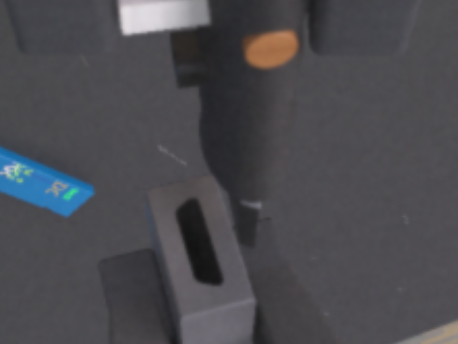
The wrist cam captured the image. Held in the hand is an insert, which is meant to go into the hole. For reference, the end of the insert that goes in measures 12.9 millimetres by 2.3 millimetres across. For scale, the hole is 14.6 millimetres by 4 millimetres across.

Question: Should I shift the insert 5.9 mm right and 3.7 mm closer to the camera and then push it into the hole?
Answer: No. That move goes the wrong way. Roll the insert 6° counterclockwise, as seen from its tail end. Shift the insert 5.9 mm left and 3.7 mm closer to the camera. Then guide it straight in.
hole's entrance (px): (197, 242)
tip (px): (239, 211)
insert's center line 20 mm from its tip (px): (243, 134)
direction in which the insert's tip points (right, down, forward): [-0.02, 0.47, 0.88]
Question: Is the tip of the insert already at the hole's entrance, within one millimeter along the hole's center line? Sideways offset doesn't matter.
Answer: no
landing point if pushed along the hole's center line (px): (239, 219)
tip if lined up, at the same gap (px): (197, 233)
